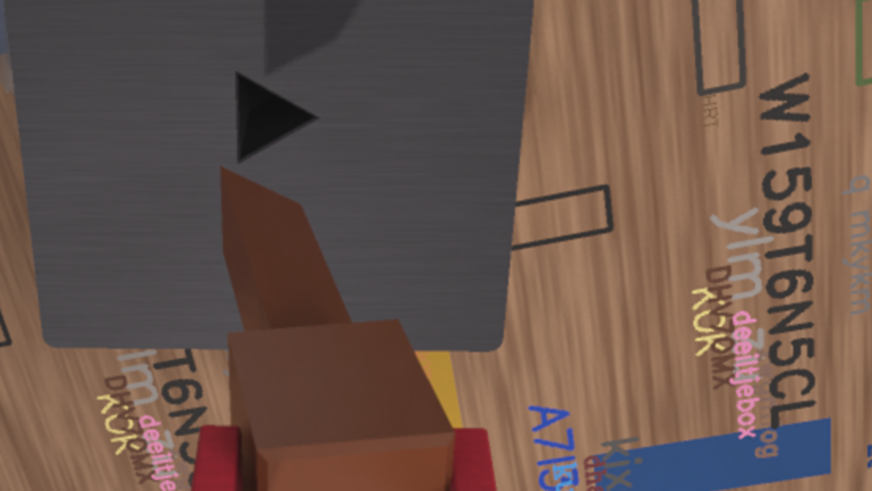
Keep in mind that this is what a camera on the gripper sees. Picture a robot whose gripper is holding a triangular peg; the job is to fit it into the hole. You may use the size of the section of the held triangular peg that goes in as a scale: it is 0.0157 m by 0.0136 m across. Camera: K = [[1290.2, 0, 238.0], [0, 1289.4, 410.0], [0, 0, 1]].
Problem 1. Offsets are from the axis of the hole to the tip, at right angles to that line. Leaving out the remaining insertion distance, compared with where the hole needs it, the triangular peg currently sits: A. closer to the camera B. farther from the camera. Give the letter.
B
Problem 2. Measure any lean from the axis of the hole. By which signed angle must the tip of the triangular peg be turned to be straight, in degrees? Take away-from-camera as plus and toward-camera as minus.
-1.6°
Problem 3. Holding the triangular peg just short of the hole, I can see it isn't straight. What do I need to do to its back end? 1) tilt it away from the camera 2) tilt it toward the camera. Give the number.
1
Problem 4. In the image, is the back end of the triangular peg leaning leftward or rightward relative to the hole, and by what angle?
Rightward, 10.5°
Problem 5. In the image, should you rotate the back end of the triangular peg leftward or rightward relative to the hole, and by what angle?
Leftward, 10.5°
